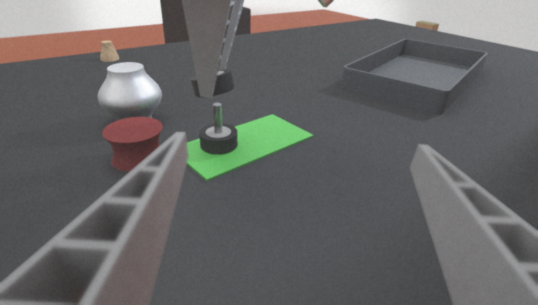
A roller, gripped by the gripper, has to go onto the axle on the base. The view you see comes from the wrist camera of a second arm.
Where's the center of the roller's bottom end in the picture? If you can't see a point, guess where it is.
(214, 91)
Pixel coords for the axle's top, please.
(217, 104)
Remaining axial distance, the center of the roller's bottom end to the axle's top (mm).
10.3 mm
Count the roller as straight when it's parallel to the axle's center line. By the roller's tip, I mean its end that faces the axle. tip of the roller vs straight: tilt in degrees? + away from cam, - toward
-9.6°
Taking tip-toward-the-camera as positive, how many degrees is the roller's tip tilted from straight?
9.6 degrees
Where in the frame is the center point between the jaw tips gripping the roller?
(211, 89)
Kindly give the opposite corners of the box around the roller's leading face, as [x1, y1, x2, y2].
[194, 86, 234, 97]
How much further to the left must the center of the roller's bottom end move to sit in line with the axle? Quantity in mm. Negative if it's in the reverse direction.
-1.1
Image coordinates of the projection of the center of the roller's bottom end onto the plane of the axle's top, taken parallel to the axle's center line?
(215, 104)
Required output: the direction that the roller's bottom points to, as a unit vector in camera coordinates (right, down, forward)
[0.18, 0.91, 0.38]
